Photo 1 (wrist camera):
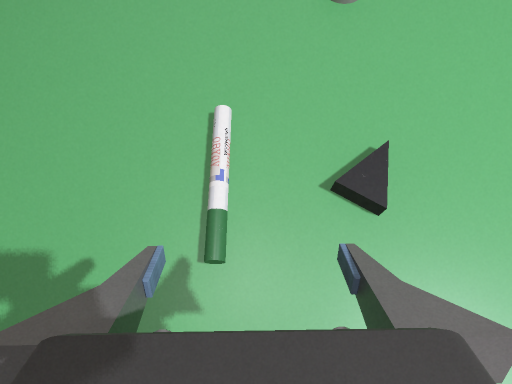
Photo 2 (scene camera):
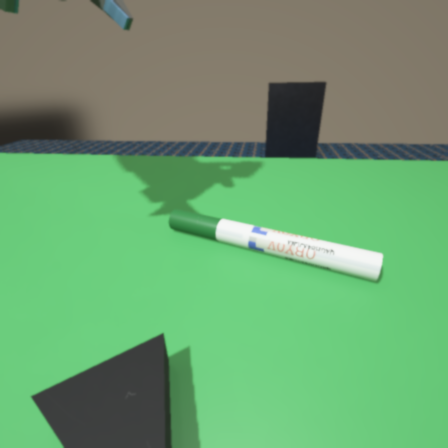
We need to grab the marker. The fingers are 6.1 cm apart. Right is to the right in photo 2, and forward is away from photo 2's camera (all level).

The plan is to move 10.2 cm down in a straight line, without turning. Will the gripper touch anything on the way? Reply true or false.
false
